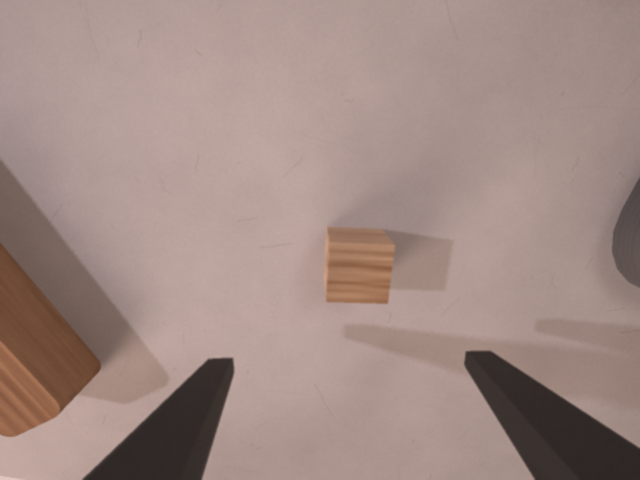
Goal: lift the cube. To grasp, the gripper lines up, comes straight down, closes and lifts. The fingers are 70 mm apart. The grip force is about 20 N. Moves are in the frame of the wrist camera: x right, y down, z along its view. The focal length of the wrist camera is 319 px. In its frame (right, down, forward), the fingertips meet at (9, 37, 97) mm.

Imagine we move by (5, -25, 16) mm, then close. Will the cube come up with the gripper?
Yes.

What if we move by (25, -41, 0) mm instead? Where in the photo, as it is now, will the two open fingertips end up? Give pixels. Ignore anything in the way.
(316, 227) and (545, 222)
